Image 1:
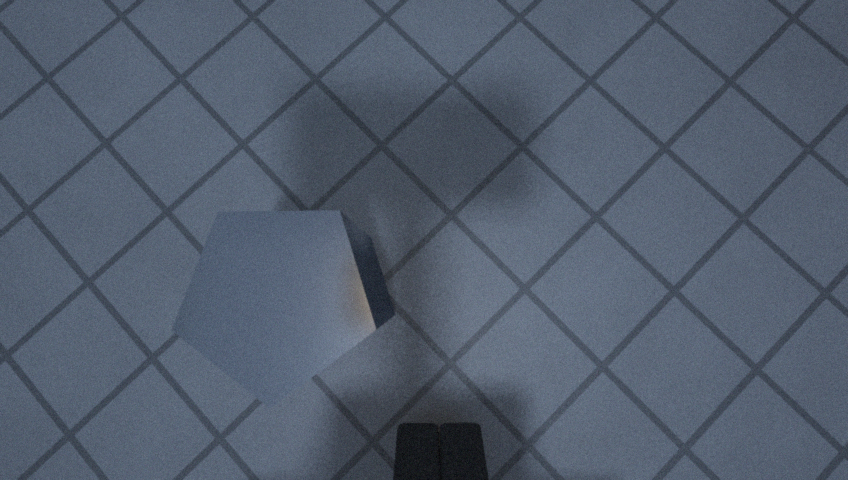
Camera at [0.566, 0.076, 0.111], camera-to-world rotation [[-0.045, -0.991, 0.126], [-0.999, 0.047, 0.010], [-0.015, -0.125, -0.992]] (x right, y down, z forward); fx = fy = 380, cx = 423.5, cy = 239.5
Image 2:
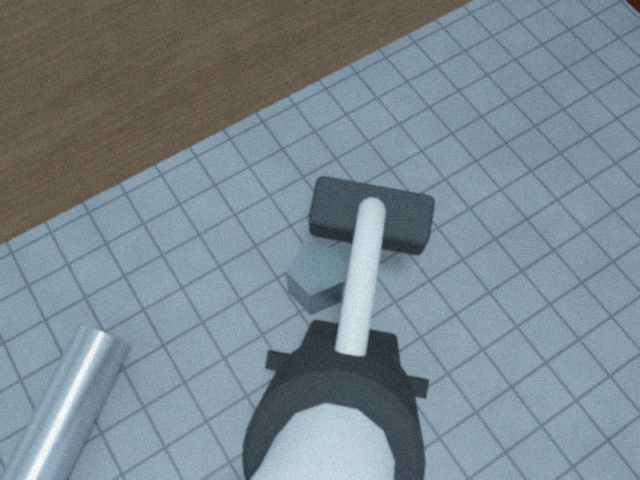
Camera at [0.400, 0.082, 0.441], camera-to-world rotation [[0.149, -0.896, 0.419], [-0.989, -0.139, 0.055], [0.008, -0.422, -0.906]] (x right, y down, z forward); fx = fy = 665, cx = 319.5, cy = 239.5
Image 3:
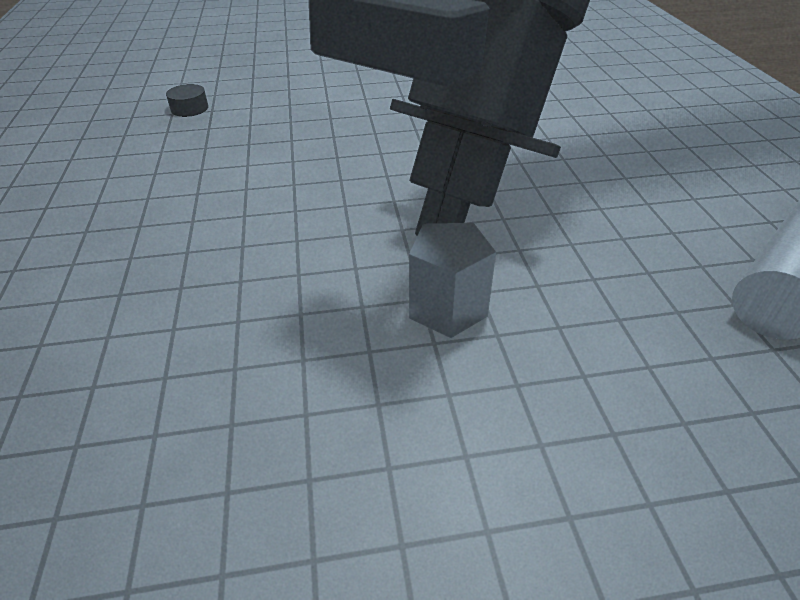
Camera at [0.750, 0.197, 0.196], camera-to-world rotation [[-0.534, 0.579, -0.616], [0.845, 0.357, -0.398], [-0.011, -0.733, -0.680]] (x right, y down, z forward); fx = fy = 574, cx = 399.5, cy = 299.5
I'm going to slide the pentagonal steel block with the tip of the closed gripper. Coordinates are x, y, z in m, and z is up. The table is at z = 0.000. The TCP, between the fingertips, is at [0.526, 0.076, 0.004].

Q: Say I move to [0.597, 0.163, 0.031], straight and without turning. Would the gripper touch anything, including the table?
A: Yes.
